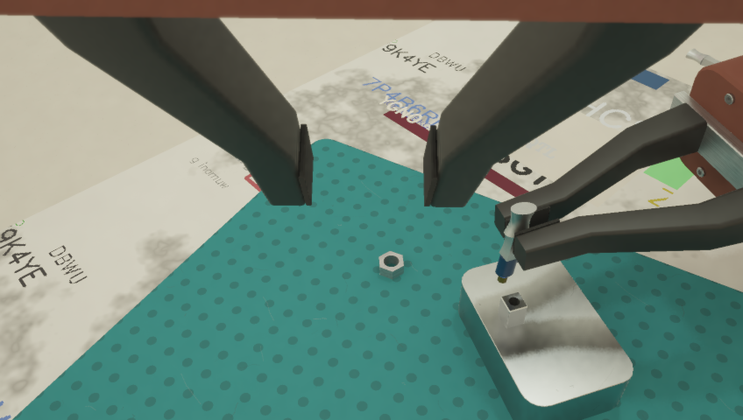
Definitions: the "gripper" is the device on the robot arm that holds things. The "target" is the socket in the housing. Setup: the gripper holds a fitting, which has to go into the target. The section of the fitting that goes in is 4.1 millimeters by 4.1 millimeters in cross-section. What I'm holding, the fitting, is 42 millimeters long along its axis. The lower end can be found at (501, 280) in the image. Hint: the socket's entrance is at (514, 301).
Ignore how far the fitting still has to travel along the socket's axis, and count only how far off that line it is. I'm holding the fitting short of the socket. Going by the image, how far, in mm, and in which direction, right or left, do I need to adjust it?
7 mm, right
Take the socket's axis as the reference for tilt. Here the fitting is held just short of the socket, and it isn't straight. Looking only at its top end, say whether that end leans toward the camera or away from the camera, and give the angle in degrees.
Away from the camera, 6°
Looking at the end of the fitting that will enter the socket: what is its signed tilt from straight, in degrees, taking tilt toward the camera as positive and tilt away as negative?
6°
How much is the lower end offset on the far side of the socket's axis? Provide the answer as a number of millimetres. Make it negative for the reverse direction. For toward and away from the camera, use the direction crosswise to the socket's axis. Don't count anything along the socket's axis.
+6
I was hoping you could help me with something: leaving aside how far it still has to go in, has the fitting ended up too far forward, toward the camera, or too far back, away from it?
back
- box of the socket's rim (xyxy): [508, 297, 519, 305]
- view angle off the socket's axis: 39 degrees
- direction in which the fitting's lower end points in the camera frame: [-0.08, 0.77, 0.63]
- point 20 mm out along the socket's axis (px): (520, 272)
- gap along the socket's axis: 5 mm
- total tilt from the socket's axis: 8 degrees
